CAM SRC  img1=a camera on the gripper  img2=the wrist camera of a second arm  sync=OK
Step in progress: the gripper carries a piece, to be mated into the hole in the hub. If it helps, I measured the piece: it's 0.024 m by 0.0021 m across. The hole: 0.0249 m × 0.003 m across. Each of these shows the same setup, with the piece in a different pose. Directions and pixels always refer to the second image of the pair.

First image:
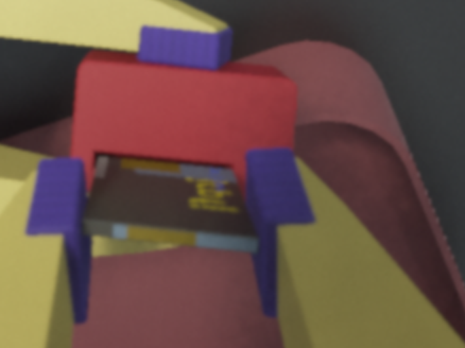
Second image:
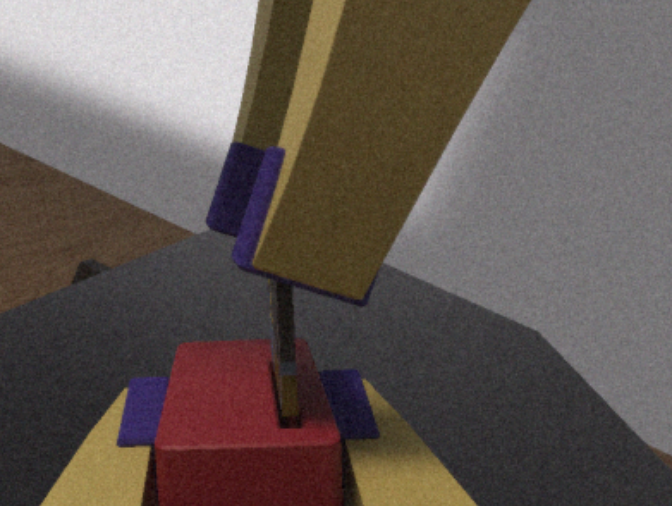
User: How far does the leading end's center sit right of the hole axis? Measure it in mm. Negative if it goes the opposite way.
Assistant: 0
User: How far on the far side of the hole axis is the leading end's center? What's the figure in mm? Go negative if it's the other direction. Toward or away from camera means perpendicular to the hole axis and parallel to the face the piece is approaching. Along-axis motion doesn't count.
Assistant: 0
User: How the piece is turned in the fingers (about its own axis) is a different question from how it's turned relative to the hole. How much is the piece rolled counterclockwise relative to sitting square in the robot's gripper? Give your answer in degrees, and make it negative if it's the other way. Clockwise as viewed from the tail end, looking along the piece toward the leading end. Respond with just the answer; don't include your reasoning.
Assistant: -8.3
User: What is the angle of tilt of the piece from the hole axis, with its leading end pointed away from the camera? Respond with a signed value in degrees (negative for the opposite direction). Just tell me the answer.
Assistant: 0.0
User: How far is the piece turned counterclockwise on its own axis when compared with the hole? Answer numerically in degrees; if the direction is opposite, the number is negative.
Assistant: 0.0
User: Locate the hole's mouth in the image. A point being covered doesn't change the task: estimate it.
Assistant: [283, 388]
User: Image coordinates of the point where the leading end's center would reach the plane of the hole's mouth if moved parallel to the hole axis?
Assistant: [283, 387]

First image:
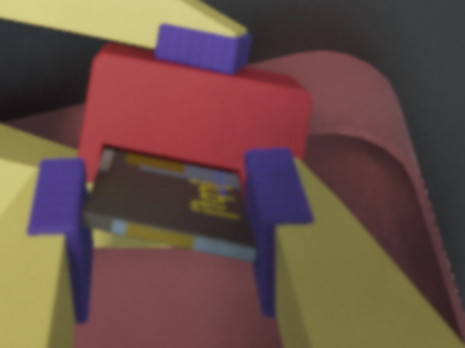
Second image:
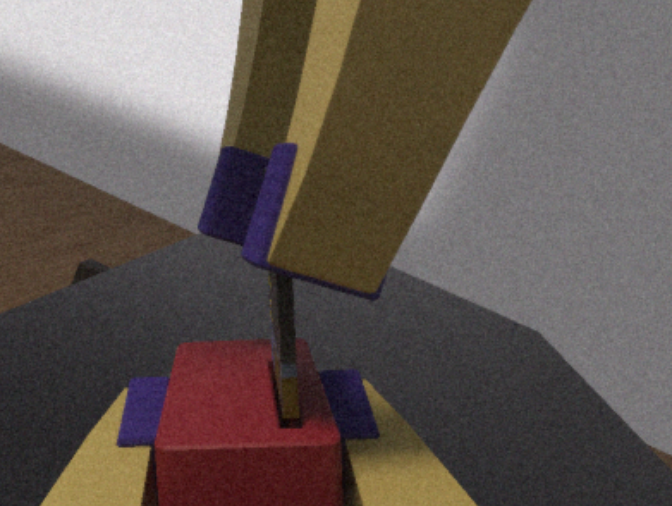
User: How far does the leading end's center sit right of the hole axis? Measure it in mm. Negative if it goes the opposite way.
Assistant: 0
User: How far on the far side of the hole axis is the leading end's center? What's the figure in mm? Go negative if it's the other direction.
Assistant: 0
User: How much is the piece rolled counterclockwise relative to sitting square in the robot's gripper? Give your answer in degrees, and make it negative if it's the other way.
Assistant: -13.4
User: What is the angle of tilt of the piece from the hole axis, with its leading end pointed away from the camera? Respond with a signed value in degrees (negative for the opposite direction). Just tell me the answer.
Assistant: 0.0
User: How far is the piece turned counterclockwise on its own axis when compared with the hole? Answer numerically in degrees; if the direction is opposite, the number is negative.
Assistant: 0.0
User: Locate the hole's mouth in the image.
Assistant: [283, 388]
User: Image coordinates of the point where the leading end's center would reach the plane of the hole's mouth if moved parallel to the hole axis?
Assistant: [283, 388]

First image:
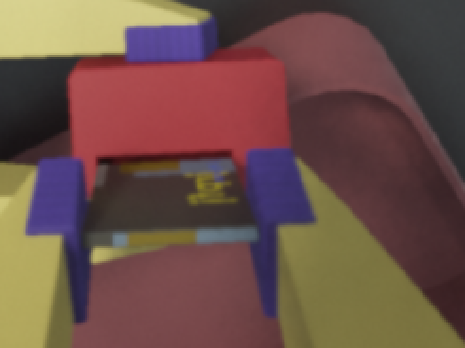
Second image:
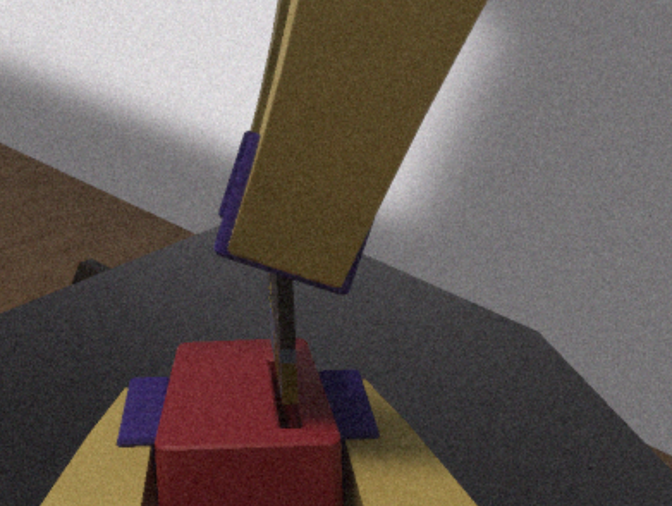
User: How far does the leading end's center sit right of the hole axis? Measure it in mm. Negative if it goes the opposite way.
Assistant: 0
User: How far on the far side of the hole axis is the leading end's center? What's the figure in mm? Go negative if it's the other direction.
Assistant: 0
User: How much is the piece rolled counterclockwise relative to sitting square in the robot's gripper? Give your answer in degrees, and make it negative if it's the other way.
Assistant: 0.0
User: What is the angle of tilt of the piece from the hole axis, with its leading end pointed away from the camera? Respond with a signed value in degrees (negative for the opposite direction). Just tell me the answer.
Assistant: 0.0
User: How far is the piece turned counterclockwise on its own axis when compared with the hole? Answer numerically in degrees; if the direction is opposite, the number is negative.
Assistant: 0.0
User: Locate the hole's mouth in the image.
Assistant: [283, 388]
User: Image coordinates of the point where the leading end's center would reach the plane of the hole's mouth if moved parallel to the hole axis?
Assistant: [283, 388]
